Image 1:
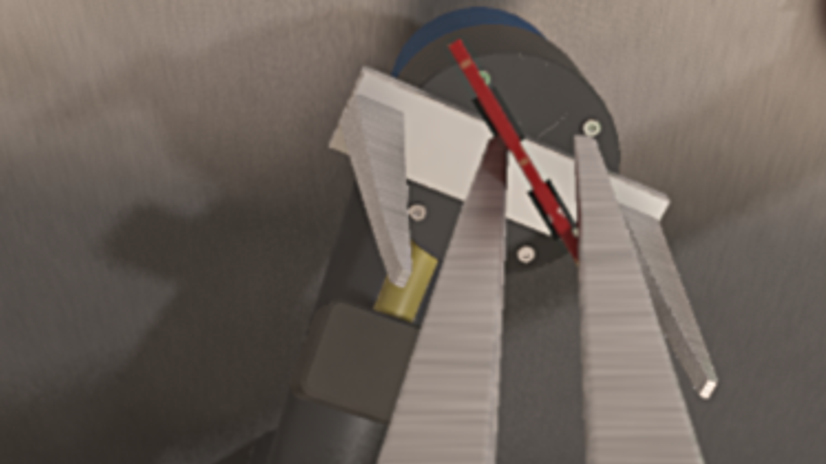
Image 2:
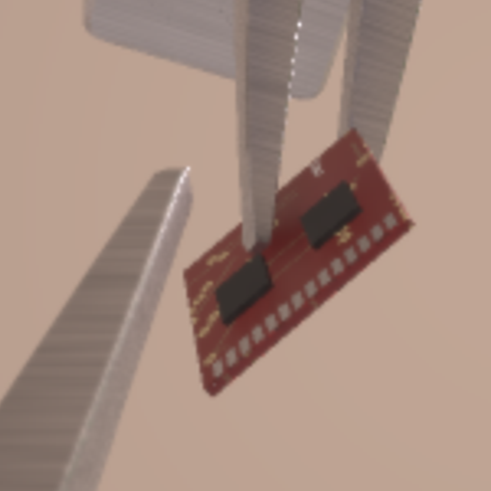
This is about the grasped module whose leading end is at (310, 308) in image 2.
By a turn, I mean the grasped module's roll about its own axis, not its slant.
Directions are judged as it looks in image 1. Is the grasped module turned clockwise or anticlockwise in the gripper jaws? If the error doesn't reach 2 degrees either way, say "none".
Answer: Anticlockwise
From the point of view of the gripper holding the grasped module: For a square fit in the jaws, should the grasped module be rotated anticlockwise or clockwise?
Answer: Clockwise
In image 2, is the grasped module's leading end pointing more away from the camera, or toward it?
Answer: Toward
